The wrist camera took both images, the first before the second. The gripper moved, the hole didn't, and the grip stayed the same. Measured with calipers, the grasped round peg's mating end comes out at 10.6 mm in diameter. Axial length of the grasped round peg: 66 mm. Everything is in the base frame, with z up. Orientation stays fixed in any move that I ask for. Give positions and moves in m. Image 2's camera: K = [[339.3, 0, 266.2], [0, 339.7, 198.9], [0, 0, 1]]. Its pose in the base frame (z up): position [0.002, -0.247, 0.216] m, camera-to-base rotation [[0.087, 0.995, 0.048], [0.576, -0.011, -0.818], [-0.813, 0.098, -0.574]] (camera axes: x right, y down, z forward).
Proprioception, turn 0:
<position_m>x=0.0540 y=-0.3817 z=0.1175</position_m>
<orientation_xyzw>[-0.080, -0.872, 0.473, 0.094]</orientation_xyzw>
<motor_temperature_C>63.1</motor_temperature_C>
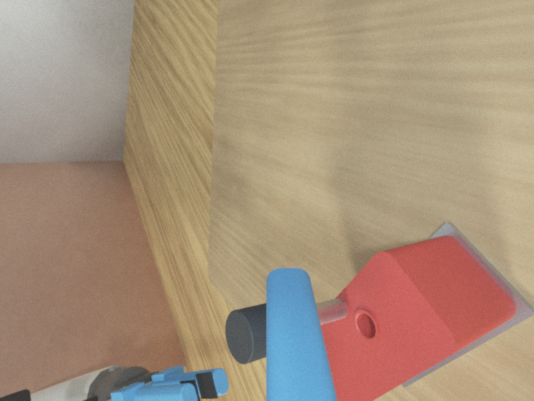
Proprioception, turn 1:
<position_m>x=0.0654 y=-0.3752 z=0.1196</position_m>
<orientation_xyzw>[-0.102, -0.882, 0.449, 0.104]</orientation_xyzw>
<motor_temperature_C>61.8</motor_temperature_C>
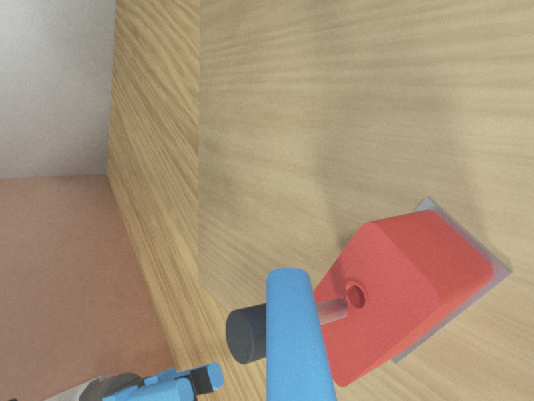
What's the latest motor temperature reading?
61.8 C
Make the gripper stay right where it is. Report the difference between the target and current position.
x=0.0000 y=0.0000 z=0.0000
